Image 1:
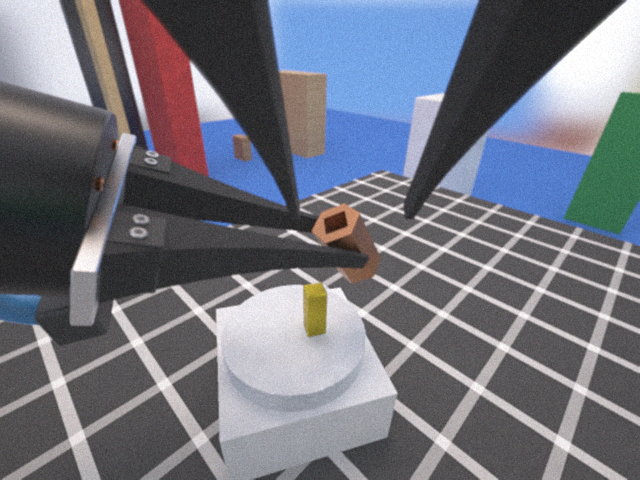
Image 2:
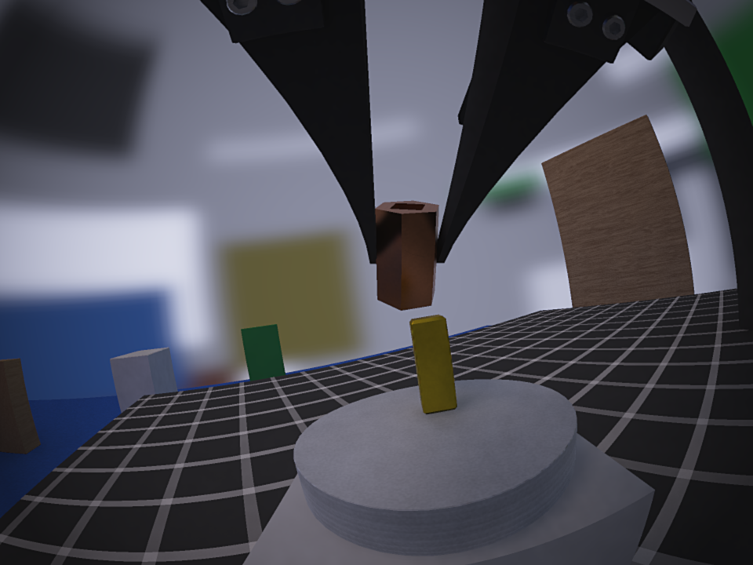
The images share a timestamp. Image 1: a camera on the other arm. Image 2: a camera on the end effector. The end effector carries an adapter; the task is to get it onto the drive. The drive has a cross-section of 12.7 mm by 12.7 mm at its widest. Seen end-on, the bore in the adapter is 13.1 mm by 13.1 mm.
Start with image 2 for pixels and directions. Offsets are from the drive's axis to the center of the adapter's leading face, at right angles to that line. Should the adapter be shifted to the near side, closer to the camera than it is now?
Yes

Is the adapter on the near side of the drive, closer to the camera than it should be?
No

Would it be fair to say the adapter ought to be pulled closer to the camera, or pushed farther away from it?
pulled

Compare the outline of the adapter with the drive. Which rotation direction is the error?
Clockwise

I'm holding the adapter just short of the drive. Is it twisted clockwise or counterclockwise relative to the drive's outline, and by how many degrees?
Clockwise, 14 degrees.

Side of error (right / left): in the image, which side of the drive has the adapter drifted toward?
Left

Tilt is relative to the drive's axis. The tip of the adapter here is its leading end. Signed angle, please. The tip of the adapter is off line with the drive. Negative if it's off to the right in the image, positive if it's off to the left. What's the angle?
10°

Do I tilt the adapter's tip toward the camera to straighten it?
Yes.

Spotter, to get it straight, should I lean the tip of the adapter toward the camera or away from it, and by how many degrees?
Toward the camera, 28°
